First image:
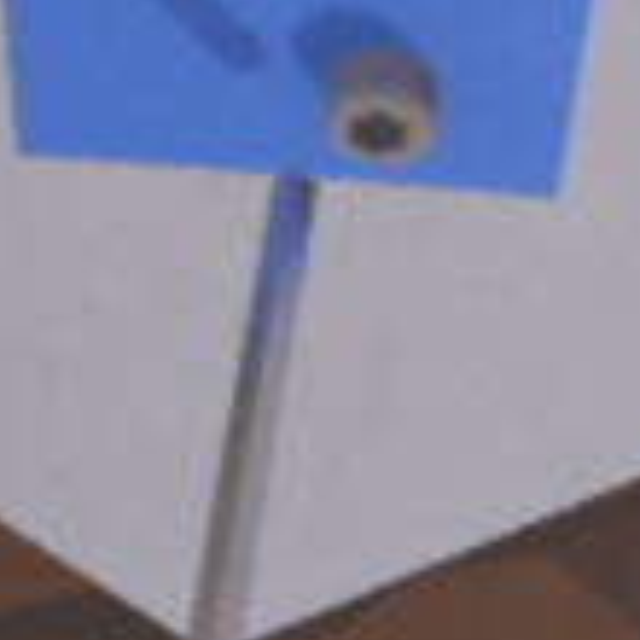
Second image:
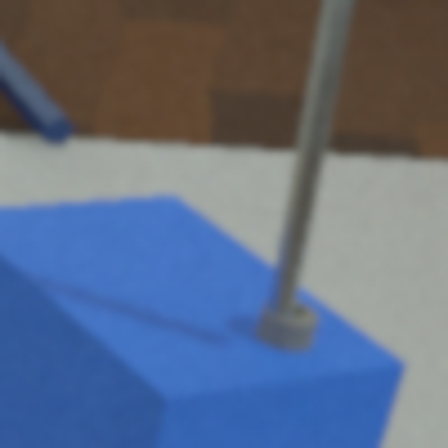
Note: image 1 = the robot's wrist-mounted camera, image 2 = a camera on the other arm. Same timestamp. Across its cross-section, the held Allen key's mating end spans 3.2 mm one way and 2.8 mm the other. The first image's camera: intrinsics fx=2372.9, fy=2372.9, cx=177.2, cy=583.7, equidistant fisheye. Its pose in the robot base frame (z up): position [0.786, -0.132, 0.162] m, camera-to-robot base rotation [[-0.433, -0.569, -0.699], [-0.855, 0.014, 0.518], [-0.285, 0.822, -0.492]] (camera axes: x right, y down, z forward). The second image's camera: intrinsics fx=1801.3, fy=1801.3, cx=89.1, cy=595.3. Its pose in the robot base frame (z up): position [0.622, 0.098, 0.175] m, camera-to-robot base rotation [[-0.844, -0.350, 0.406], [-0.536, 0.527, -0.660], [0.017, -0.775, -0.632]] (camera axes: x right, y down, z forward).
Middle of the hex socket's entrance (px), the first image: x=378, y=133
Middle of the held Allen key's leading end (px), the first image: x=295, y=186
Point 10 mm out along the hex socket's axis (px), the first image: x=368, y=263
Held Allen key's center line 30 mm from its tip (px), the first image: x=220, y=605
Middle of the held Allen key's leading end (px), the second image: x=280, y=312
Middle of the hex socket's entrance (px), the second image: x=291, y=309
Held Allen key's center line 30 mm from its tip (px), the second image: x=330, y=50
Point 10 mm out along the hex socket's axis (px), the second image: x=312, y=229
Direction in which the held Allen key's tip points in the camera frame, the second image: [-0.11, 0.82, 0.56]
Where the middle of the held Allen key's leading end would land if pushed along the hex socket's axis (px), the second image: x=277, y=326
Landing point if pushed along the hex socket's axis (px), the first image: x=298, y=164
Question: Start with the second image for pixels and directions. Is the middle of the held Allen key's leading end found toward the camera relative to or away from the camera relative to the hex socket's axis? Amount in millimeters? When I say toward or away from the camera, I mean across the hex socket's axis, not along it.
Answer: Toward, 5.7 mm
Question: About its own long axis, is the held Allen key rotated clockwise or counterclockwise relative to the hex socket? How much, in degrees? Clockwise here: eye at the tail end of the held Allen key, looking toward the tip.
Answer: Unclear from this view: probably between 26° clockwise and 5° counterclockwise. A closer look or another angle would help.
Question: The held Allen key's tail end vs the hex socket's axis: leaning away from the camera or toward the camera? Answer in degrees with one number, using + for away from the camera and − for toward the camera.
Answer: -1
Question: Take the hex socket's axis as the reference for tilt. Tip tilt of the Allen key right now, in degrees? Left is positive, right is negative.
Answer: -3°
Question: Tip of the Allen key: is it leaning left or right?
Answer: Right.
